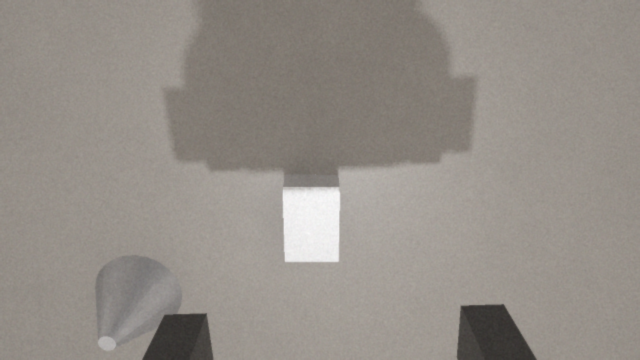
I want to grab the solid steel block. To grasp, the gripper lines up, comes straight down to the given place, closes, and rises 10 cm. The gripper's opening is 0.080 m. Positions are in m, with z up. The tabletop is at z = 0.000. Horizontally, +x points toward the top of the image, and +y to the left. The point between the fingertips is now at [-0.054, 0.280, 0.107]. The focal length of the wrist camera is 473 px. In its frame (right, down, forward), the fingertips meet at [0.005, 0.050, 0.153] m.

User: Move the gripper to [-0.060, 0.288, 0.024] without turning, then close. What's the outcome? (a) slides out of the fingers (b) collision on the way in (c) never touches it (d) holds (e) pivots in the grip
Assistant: c

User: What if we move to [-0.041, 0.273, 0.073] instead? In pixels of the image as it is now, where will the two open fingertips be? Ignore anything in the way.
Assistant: [244, 250] and [453, 244]

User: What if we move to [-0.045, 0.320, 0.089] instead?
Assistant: [107, 282] and [331, 275]
